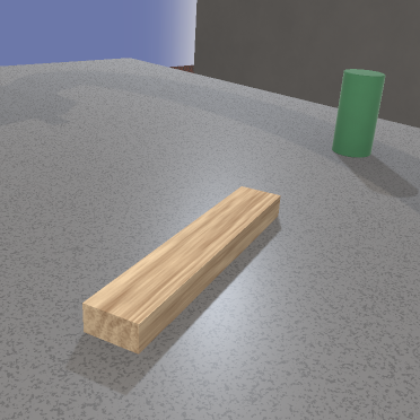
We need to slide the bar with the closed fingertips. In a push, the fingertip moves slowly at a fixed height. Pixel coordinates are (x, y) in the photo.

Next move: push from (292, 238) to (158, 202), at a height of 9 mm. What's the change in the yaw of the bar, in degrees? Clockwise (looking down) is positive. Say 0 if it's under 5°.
-43
